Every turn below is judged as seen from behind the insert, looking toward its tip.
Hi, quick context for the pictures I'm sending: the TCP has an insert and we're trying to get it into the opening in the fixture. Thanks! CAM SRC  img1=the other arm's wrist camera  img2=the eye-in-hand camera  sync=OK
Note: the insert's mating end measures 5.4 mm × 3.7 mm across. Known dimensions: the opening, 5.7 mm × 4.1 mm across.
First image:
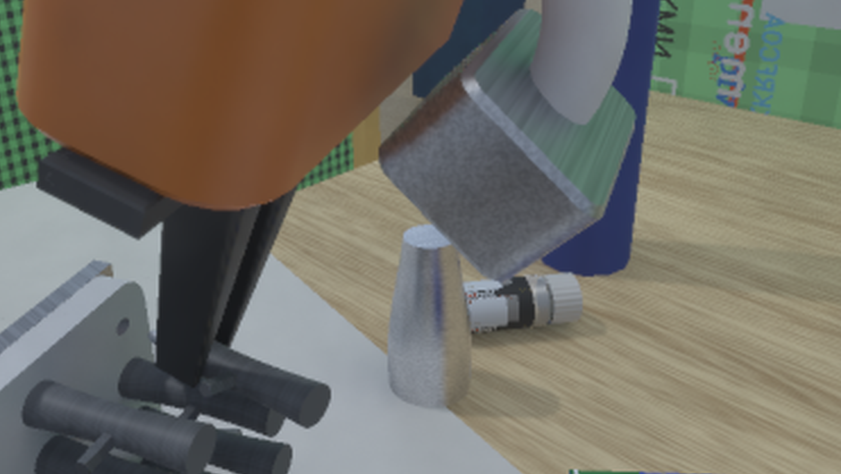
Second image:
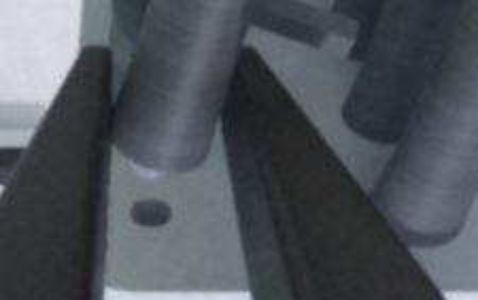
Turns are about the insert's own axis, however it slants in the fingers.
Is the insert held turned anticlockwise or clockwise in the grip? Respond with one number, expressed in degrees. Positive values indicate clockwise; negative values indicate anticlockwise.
17

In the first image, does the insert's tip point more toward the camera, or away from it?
Away
